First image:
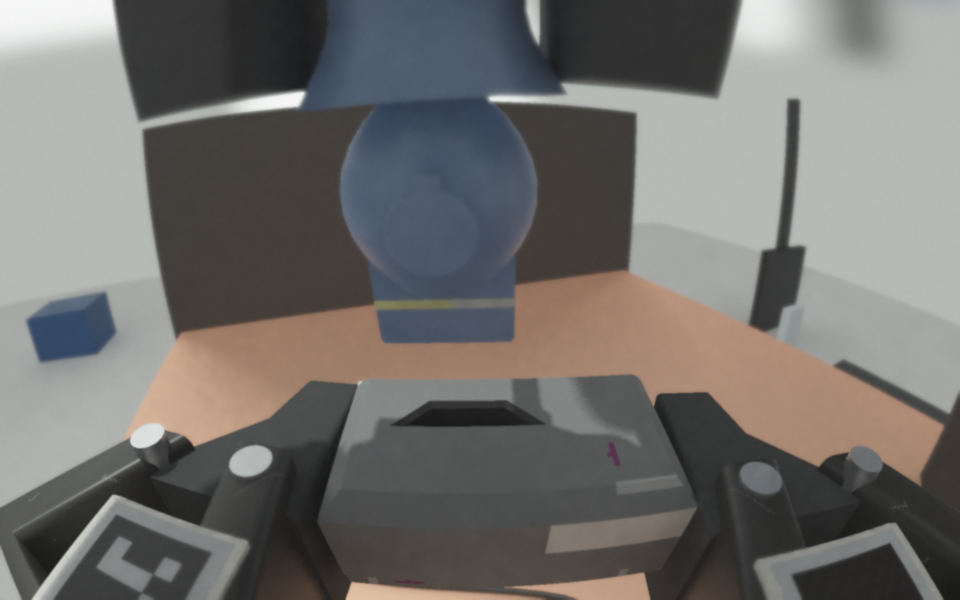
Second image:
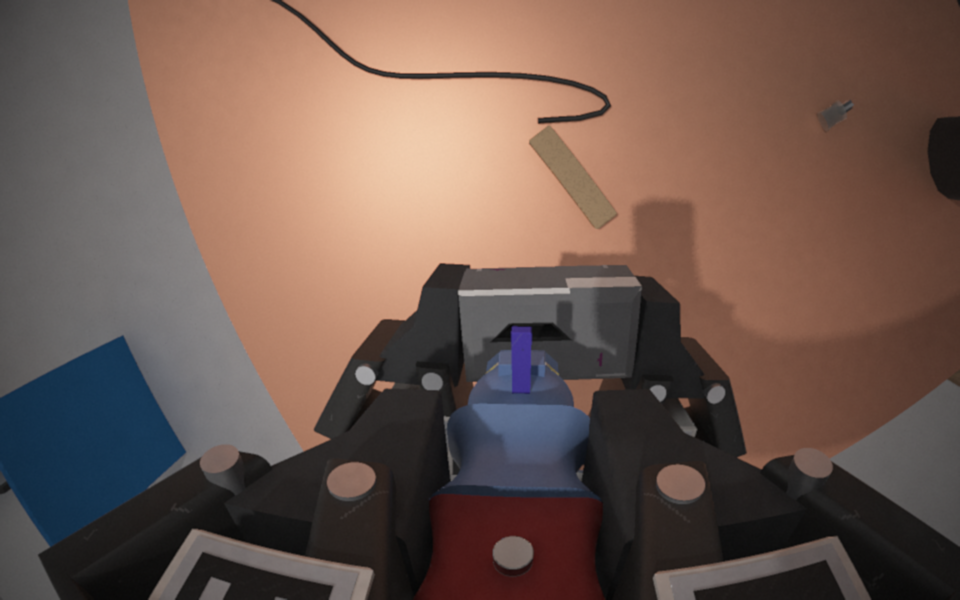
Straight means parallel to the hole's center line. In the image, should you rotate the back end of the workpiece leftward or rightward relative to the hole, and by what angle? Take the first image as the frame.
Rightward, 2°

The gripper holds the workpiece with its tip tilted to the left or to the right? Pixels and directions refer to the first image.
The tip is tilted to the right.

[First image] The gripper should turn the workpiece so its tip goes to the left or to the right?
So the tip goes to the left.

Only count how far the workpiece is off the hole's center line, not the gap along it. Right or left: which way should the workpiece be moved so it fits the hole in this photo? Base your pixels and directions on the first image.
right

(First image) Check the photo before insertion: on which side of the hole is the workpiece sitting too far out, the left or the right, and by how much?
The left, 1.7 mm

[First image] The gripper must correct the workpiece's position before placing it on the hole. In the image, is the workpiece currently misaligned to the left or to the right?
To the left

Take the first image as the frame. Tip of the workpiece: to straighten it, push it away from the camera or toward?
Toward

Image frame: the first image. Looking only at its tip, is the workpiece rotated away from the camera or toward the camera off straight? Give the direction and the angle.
Away from the camera, 2°

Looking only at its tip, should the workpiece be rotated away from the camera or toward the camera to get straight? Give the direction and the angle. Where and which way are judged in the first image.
Toward the camera, 2°
